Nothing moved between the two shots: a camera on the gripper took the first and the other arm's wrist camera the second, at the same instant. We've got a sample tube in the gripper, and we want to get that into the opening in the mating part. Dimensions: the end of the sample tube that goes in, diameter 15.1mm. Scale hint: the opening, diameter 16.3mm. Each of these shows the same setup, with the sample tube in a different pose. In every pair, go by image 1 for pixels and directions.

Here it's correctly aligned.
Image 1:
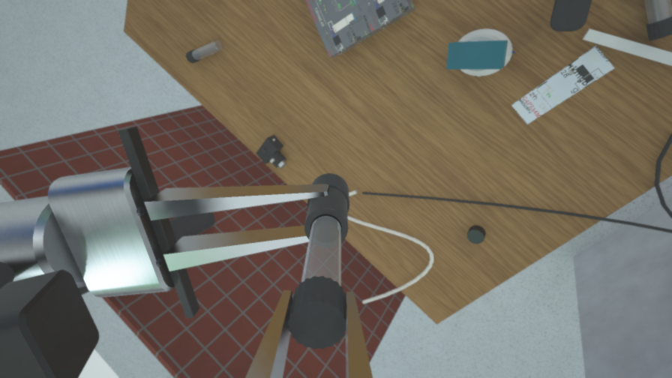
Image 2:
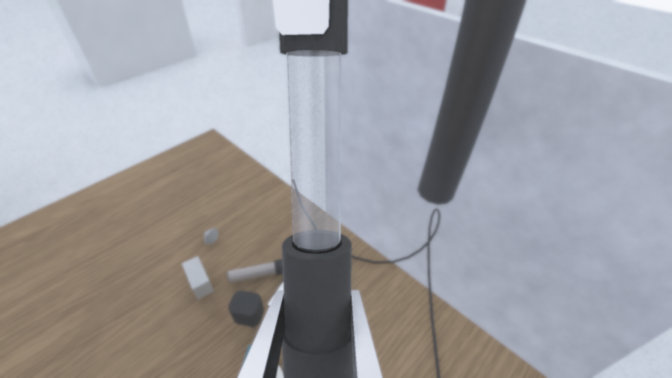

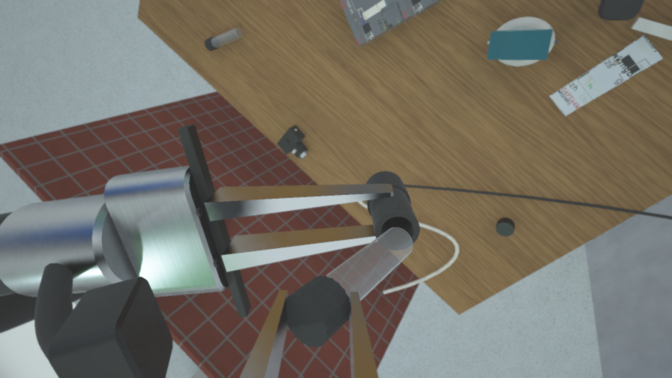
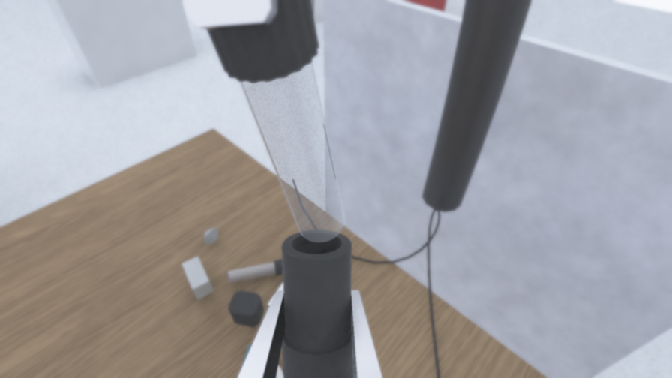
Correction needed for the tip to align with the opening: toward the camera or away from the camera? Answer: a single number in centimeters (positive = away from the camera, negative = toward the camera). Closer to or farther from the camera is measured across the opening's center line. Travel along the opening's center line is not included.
-0.17
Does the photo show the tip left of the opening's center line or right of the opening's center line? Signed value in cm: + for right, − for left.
-0.05
